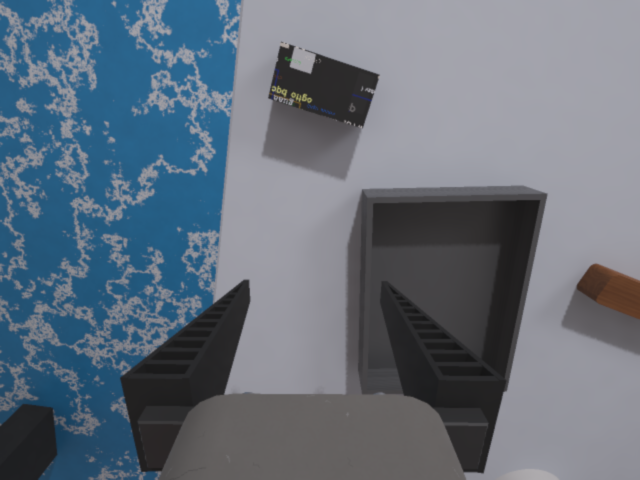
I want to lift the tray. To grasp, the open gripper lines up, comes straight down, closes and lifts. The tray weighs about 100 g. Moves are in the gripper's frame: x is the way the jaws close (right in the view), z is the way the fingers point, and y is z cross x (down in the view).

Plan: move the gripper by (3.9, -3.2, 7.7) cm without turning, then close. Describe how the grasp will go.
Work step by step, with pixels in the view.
Open fingertips: (323, 197) and (420, 198)
Their height above the table: 1.3 cm
Way in: a finger hits the tray at (432, 196).
Answer: A finger hits the tray on the way in.

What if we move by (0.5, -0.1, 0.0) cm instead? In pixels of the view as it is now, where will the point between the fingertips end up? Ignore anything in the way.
(324, 289)

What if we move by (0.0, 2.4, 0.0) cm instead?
(315, 330)

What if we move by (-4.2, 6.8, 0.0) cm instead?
(242, 393)

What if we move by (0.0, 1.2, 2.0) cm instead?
(315, 293)

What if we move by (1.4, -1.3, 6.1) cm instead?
(336, 231)

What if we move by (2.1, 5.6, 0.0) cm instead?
(350, 378)

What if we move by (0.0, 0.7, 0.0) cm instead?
(315, 303)

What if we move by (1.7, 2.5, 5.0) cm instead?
(340, 289)
